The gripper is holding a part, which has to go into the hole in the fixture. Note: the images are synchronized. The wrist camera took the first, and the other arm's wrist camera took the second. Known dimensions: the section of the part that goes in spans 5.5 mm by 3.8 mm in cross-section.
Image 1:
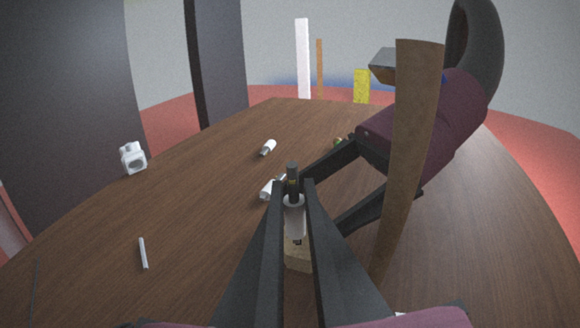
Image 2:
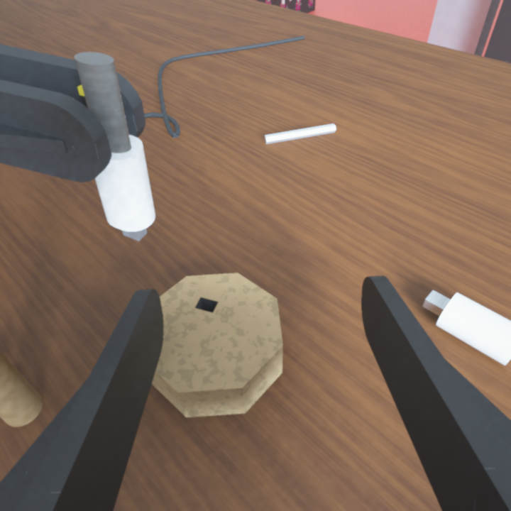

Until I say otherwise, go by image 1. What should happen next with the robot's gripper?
Swing the part's top 4° closer to the camera, pivoting on its bottom. Twist it 6° counterclockwise, as seen from its top. Shift the part 1.2 mm right and 20.2 mm farther from the camera. Then push it straight in.
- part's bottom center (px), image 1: x=296, y=240
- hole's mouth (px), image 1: x=298, y=241
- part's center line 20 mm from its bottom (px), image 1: x=294, y=213
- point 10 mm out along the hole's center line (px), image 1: x=298, y=232
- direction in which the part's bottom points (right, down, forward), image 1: [0.06, 0.91, 0.41]
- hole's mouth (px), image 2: x=206, y=304
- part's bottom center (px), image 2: x=135, y=234
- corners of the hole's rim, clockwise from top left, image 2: x=200, y=297, x=218, y=301, x=212, y=312, x=194, y=308
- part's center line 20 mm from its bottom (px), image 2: x=122, y=177
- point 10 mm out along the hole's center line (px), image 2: x=202, y=284
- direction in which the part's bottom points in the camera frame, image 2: [-0.04, 0.69, 0.72]
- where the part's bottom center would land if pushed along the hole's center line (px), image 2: x=152, y=286
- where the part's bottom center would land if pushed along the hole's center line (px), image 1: x=297, y=264
